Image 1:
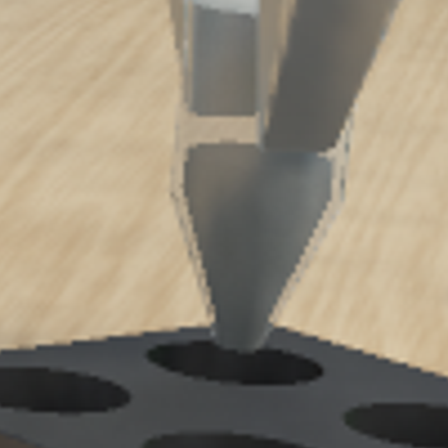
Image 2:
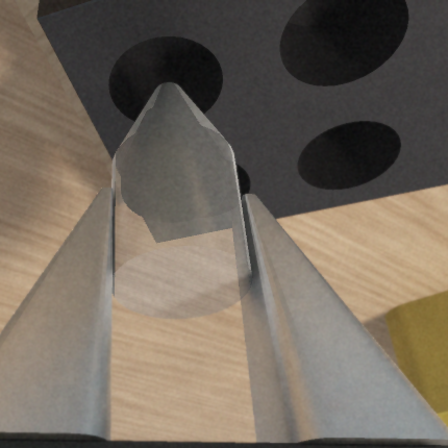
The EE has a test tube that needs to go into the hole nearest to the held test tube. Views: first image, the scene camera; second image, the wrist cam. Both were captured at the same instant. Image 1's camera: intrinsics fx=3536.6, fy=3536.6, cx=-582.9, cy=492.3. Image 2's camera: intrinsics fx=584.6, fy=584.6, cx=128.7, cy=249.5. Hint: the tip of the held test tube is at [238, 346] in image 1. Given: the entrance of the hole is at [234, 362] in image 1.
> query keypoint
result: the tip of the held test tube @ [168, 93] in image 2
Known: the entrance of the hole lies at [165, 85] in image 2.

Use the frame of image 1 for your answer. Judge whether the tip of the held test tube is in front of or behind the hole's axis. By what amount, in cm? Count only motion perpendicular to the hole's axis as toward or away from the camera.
0.0 cm
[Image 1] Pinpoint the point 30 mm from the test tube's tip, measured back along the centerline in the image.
[258, 167]
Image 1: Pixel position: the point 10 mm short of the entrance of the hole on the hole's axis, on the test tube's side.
[241, 304]
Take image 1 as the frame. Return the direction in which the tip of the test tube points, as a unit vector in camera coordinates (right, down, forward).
[-0.05, 0.96, 0.28]
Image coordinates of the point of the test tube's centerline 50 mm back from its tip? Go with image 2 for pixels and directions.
[179, 258]
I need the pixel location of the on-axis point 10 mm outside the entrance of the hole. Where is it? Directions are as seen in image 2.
[167, 112]
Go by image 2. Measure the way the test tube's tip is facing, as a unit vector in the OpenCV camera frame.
[-0.01, -0.83, 0.56]
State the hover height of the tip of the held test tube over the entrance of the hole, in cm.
0.3 cm
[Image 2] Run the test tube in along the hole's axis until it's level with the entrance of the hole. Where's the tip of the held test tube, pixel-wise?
[167, 85]
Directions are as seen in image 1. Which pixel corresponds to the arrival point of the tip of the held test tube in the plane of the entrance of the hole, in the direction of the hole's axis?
[236, 363]
